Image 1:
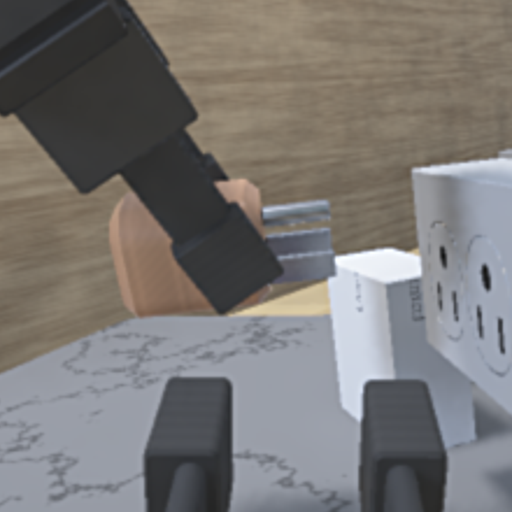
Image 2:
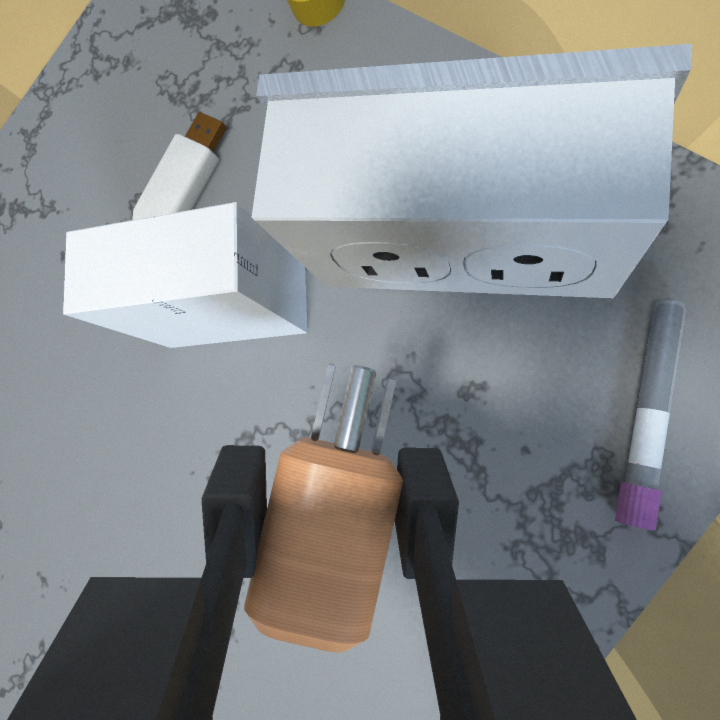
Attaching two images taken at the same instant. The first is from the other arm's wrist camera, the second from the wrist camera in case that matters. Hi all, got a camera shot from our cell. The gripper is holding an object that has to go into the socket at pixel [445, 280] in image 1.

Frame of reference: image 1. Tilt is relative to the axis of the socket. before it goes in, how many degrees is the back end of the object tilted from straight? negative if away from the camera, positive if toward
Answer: -7°
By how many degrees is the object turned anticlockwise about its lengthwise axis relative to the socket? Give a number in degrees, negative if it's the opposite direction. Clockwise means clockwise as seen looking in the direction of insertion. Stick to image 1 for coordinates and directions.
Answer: -17
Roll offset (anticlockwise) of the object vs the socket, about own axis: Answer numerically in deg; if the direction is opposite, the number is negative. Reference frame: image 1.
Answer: -17
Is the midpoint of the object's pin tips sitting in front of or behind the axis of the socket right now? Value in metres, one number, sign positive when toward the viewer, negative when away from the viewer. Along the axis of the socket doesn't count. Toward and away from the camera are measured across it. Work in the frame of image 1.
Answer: 0.0029
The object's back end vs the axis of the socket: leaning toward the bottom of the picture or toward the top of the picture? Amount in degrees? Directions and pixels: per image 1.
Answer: up, 1°
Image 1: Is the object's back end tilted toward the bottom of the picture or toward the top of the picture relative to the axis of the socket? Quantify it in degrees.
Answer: up, 1°
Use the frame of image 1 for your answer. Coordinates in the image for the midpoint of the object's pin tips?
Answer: (331, 232)
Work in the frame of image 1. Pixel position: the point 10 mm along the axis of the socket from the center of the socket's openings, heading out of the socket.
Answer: (405, 286)
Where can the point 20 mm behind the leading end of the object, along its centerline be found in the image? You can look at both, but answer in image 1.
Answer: (247, 242)
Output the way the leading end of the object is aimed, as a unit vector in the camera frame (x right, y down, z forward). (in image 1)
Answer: [0.99, -0.12, 0.03]
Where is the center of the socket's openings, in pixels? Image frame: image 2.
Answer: (391, 264)
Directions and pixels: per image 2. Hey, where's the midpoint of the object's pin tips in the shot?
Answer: (363, 369)
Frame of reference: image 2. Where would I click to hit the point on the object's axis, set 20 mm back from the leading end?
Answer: (340, 469)
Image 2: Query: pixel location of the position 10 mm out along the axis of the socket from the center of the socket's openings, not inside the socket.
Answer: (386, 307)
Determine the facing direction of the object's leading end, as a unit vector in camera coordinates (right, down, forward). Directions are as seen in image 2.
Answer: [0.22, -0.97, 0.09]
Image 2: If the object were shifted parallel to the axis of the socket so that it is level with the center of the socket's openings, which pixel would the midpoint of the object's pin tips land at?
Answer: (377, 240)
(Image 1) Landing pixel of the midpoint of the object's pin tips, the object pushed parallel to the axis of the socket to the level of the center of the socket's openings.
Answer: (440, 218)
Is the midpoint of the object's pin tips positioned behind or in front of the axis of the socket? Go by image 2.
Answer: in front
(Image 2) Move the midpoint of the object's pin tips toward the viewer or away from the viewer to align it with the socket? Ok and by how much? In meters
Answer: away, 0.0151 m
